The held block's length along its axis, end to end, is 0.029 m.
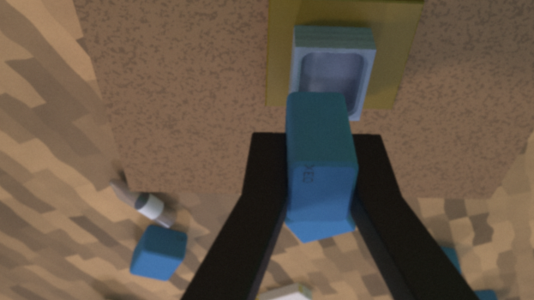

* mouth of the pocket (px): (329, 86)
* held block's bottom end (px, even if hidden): (313, 120)
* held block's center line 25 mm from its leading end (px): (319, 184)
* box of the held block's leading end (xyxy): [286, 92, 341, 145]
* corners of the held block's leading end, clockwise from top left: (290, 92), (341, 92), (333, 145), (286, 145)
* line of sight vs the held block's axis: 41.6 degrees
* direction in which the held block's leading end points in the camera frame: [-0.01, -0.63, 0.77]
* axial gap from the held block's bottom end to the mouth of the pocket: 10 mm
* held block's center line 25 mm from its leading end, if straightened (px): (318, 189)
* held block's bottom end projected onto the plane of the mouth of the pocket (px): (311, 98)
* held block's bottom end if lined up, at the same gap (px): (332, 108)
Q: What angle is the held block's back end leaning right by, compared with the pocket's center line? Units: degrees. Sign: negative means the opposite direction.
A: 1.1
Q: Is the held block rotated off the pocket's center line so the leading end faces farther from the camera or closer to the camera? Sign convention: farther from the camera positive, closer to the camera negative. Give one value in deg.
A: 5.0
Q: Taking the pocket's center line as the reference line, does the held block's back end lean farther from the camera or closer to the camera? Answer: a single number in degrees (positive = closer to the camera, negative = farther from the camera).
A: 5.0
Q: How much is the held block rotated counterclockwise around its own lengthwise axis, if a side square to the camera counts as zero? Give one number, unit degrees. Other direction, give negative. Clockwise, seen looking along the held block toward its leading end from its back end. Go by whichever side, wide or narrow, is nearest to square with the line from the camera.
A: -9.1
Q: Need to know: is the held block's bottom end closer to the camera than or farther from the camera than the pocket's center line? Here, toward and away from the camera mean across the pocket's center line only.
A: farther
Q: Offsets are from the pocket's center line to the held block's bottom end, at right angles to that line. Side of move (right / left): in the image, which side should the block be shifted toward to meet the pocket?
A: Right
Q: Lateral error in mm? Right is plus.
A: -6 mm
